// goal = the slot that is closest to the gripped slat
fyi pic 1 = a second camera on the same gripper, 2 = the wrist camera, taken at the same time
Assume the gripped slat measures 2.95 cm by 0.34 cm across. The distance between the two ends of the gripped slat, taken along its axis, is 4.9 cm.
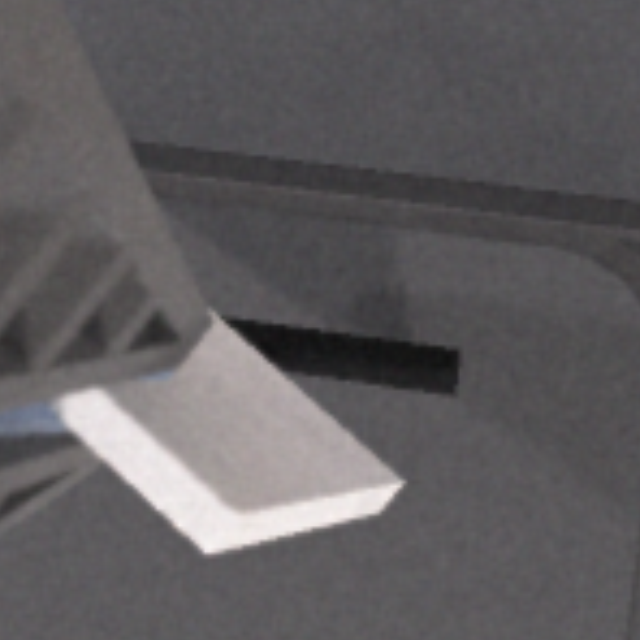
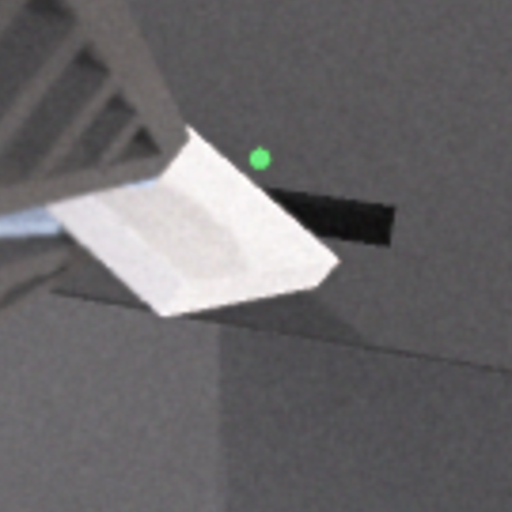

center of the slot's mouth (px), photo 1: (294,350)
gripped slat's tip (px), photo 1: (265,384)
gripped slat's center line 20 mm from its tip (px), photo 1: (194,385)
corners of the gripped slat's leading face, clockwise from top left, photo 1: (155,261), (405,482), (379,512), (132,291)
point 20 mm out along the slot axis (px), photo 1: (242,373)
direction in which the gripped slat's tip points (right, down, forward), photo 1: [0.32, 0.00, 0.95]
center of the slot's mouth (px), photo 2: (253,205)
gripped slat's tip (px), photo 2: (218,175)
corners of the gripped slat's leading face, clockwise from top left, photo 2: (122,68), (339,259), (317,285), (101,94)
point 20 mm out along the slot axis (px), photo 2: (185,185)
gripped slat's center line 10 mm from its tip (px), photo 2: (188,175)
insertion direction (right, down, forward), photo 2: [0.37, 0.11, 0.92]
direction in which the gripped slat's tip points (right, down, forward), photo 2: [0.32, 0.00, 0.95]
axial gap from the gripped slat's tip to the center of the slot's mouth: 11.3 mm
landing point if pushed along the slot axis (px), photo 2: (254,187)
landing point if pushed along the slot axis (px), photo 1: (293,370)
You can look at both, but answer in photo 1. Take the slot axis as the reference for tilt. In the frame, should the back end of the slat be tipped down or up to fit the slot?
down
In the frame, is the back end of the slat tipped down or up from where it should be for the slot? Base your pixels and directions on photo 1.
up
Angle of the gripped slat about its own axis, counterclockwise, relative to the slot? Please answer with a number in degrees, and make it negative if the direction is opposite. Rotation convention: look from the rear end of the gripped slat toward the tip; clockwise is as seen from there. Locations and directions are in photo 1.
-32
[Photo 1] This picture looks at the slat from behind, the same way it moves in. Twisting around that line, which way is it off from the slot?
Clockwise.
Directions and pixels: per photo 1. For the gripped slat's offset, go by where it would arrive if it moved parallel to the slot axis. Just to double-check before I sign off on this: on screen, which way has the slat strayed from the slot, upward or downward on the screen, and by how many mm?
Downward, 1.9 mm
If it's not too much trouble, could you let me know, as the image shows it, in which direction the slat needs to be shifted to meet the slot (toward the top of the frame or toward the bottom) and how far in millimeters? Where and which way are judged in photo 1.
Toward the top of the frame, 1.9 mm
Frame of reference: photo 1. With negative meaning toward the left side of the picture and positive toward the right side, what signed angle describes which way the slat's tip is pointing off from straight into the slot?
+3°
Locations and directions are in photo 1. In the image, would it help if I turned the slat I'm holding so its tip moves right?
No
